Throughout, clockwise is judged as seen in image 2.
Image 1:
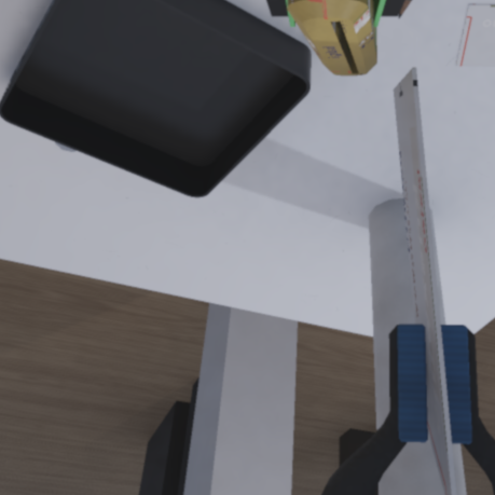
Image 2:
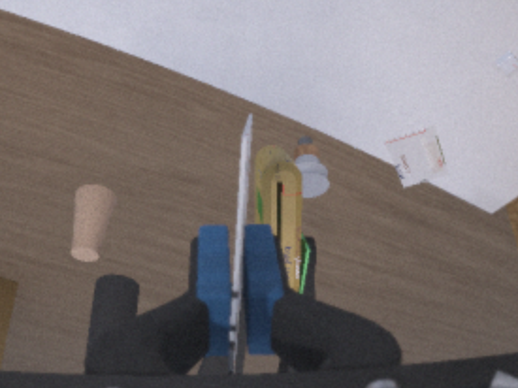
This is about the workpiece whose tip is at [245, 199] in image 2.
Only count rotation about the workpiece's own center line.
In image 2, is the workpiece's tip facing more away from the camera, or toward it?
Away

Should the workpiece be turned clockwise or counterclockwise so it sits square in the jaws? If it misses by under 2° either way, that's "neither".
Counterclockwise
